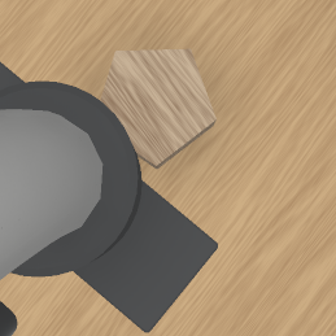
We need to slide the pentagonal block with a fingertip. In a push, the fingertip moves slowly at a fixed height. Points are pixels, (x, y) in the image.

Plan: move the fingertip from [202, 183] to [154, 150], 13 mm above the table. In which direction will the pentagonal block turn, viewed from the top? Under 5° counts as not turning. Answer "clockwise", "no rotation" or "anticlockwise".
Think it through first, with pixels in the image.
In the image, it goes mostly left.
The center of mass is at [154, 105].
The push's line passes below the center of mass.
Pushing left, below the center of mass, turns it clockwise.
Answer: clockwise
